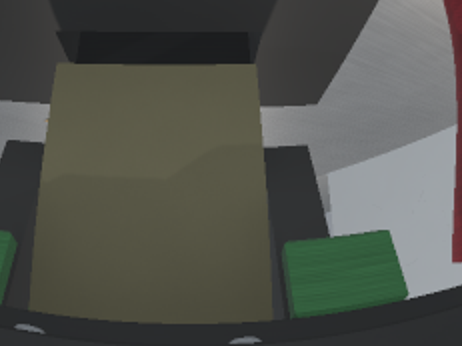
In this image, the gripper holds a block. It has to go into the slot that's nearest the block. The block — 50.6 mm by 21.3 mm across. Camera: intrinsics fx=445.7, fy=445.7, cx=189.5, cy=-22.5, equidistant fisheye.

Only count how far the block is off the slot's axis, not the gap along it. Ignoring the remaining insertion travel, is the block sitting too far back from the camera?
Yes.
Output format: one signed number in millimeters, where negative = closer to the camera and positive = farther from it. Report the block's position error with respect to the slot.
1.7
